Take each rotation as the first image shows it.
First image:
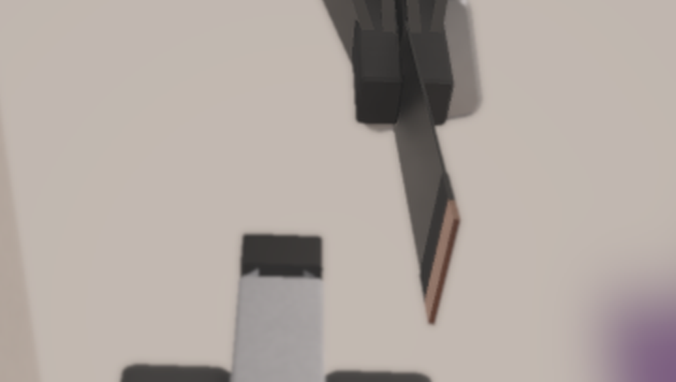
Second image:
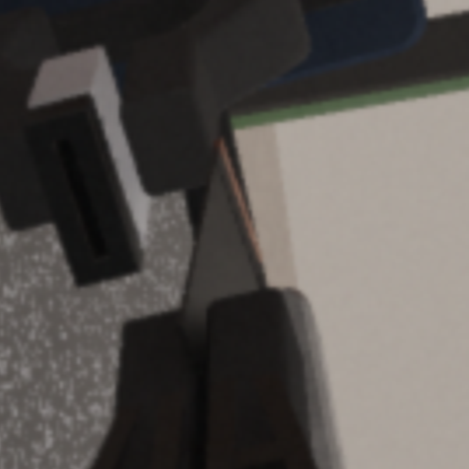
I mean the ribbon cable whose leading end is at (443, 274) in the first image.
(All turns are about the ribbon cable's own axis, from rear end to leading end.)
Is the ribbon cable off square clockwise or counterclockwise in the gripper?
Clockwise
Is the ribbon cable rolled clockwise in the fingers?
Yes
